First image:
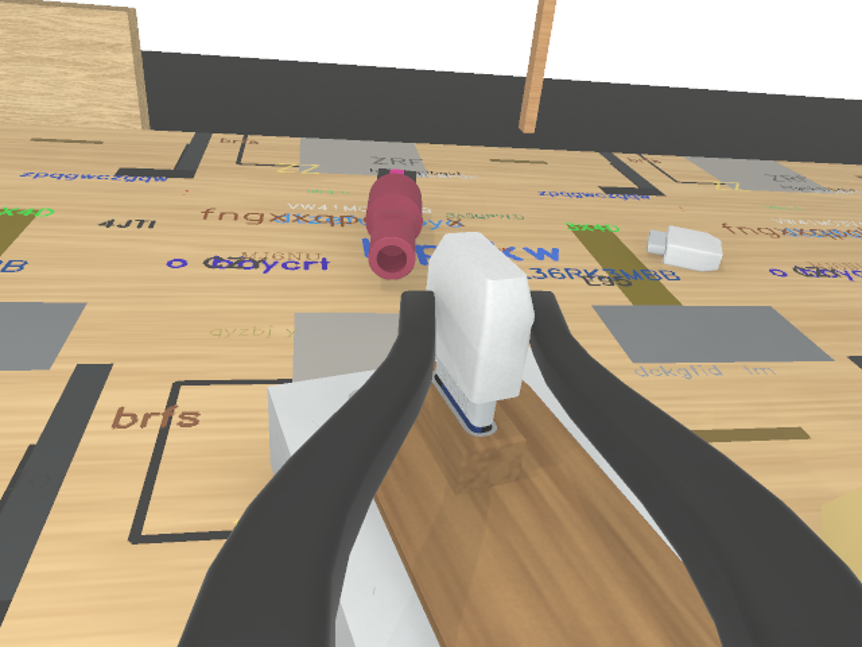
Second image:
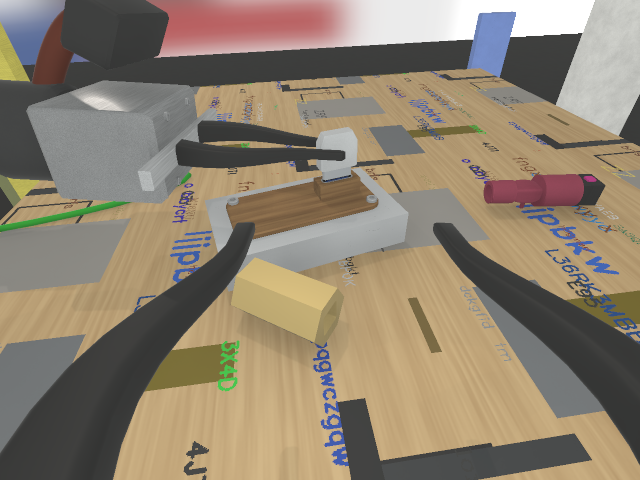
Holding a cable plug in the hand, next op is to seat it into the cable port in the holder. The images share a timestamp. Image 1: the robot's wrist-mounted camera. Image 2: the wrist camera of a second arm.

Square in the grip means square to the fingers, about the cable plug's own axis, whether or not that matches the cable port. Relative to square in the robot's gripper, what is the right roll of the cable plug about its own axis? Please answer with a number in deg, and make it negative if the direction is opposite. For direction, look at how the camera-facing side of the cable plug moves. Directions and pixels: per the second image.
22

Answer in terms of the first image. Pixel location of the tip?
(462, 395)

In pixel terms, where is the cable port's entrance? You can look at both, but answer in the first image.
(461, 400)

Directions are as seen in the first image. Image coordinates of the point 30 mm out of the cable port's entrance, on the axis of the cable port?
(482, 258)

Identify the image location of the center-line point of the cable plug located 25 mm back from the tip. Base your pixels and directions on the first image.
(479, 279)

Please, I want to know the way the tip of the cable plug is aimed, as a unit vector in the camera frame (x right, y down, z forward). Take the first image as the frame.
[-0.09, 0.86, 0.51]

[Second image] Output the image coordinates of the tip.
(336, 176)

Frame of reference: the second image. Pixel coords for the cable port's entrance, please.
(336, 178)

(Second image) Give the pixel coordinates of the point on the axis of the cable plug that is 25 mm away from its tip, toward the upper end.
(336, 139)

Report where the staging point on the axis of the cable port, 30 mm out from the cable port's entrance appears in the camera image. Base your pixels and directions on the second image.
(336, 132)

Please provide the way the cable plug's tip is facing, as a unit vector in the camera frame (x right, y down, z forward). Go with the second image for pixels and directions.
[0.03, 0.78, 0.62]

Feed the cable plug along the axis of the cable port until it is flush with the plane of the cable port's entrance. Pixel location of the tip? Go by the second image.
(336, 178)

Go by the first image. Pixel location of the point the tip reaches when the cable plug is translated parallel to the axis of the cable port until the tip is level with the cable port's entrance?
(461, 400)
